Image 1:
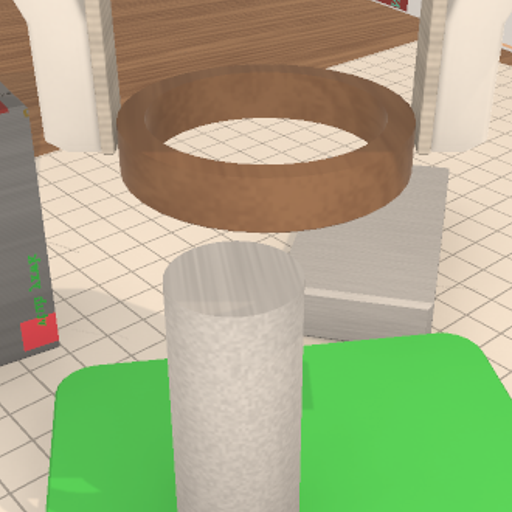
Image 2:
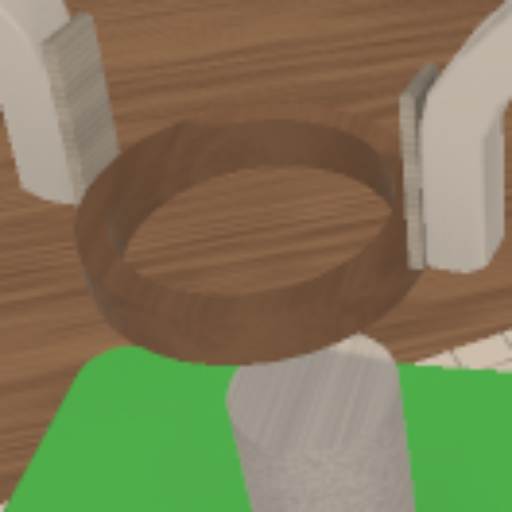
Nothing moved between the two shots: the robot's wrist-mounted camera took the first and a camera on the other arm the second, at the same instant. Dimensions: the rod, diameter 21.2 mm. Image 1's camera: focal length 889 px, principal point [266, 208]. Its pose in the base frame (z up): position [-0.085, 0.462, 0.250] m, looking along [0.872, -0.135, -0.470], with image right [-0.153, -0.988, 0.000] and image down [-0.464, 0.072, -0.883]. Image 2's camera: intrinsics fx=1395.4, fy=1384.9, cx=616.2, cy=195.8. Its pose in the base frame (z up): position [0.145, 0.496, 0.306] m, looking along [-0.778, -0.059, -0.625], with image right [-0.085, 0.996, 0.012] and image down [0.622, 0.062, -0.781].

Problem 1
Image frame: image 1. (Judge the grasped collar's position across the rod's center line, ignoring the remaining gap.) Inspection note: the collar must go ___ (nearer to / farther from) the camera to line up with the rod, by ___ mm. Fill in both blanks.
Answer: Farther from, 2.6 mm
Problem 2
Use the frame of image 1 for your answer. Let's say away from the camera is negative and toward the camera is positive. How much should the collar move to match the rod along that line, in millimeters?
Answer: -2.6 mm
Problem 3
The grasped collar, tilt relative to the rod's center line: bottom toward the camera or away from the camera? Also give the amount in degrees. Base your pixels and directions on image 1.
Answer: Away, 0.1°
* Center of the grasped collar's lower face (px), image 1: [266, 162]
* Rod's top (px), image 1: [233, 276]
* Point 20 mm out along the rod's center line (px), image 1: [231, 154]
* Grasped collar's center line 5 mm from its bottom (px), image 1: [266, 129]
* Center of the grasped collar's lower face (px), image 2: [263, 248]
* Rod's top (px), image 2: [313, 387]
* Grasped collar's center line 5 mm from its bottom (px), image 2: [256, 216]
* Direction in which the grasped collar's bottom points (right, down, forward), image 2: [-0.01, 0.78, 0.62]
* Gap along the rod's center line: 19.9 mm
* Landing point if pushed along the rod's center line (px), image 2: [286, 366]
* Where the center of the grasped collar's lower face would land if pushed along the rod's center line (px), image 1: [266, 285]
